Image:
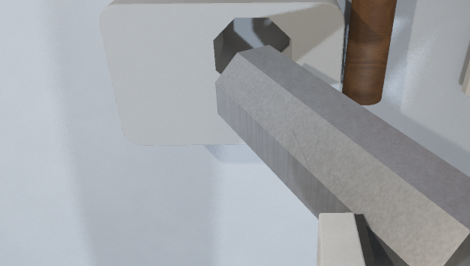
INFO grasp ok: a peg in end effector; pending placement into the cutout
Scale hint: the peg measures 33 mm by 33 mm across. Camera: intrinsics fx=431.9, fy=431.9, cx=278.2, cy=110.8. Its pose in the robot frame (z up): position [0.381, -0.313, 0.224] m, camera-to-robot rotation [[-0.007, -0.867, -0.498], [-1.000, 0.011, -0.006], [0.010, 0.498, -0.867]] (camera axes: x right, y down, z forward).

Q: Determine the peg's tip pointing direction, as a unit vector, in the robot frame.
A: [0.04, 0.52, -0.85]
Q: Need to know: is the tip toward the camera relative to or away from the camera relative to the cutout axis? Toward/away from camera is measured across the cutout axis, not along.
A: Away
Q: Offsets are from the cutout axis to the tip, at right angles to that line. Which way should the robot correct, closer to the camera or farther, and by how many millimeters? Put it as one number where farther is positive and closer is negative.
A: -4.9 mm
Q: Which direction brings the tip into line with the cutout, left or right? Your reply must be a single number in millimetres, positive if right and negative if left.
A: -1.8
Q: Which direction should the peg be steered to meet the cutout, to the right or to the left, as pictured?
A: It should be steered to the left.
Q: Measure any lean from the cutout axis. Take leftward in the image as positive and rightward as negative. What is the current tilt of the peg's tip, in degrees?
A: 32°
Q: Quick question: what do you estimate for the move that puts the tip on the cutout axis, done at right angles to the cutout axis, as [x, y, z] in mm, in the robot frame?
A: [5.1, 1.2, 0.0]
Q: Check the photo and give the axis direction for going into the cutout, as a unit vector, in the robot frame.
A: [0.00, 0.00, -1.00]
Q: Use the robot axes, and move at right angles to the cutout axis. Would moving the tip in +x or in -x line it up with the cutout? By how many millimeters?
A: +x, 5.1 mm
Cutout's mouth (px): (253, 55)
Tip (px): (254, 87)
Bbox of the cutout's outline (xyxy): [213, 17, 291, 89]
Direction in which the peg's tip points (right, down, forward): [-0.53, -0.45, 0.72]
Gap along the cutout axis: 20.5 mm
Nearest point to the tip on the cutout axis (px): (250, 75)
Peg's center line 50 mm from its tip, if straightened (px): (248, 163)
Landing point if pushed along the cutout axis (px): (256, 66)
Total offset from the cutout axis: 5.3 mm
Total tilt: 32°
